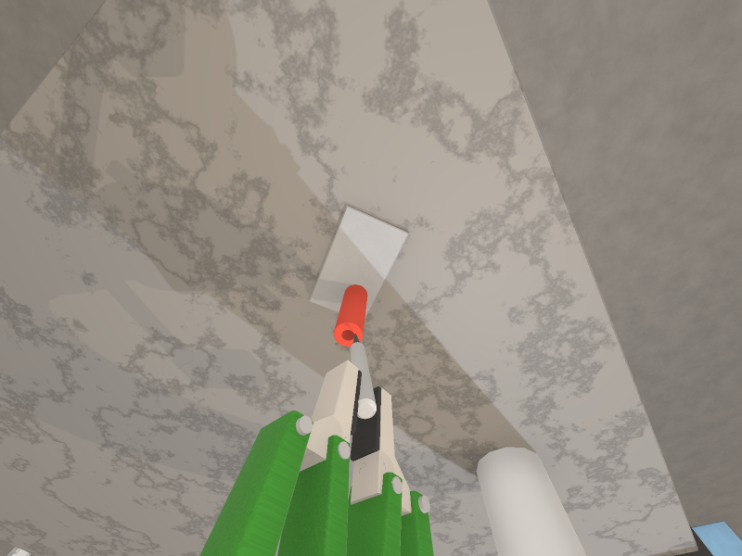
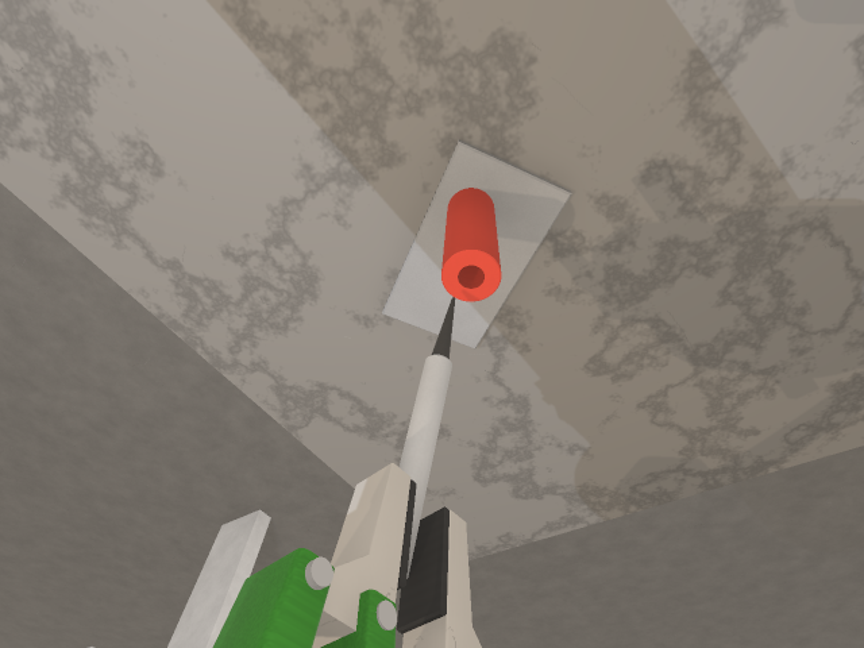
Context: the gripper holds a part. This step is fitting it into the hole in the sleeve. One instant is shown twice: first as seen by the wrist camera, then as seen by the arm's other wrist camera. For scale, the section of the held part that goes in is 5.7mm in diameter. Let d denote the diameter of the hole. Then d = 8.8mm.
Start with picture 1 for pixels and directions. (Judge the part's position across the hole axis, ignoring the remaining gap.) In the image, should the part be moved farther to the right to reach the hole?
No

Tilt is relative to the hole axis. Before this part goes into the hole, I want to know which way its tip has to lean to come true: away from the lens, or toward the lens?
Toward the lens

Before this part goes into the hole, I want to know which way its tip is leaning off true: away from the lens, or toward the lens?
Away from the lens

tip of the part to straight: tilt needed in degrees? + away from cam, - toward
-19.0°

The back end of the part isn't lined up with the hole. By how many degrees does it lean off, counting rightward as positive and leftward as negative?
+5.1°

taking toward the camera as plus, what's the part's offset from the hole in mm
+5.8 mm

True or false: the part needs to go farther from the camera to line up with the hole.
True

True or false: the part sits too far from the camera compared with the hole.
False
